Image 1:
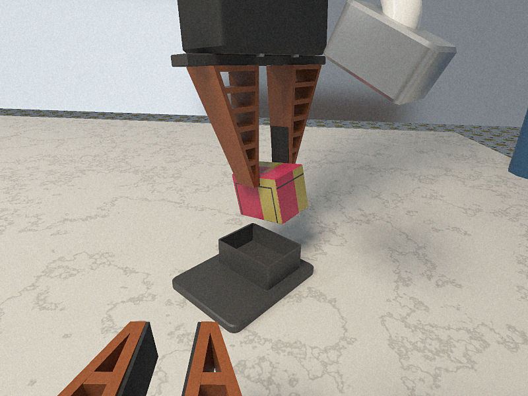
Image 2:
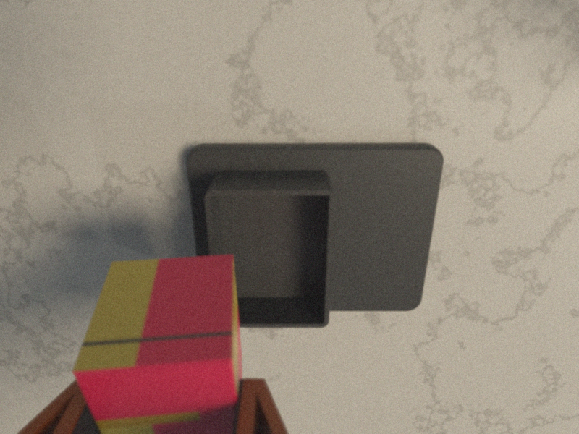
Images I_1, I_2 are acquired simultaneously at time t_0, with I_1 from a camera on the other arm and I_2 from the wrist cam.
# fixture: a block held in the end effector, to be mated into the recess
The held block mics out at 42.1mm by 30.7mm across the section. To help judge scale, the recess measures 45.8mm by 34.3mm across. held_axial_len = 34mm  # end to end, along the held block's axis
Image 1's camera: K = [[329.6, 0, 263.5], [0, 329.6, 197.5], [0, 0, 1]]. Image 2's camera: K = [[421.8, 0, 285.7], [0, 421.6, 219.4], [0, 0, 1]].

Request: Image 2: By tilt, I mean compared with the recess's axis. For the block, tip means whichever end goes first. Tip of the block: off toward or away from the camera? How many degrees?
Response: Toward, 8°

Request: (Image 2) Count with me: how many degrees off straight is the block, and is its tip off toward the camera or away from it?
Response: 8 degrees, toward the camera.

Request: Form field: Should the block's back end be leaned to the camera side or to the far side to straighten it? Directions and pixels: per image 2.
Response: The back end should be leaned 8° to the camera side.

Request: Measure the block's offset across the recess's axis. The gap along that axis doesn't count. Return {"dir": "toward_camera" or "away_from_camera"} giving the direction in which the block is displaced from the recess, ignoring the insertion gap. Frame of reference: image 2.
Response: {"dir": "away_from_camera"}

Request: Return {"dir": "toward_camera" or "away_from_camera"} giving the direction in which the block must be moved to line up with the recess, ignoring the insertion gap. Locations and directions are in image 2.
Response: {"dir": "toward_camera"}

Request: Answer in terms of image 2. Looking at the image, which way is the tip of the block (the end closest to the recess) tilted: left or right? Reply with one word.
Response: left

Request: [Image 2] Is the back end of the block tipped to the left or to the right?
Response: right

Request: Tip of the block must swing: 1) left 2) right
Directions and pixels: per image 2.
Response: 2

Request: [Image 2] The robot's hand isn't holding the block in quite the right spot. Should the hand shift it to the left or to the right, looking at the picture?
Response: It should shift it to the right.

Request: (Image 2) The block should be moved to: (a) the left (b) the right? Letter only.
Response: b
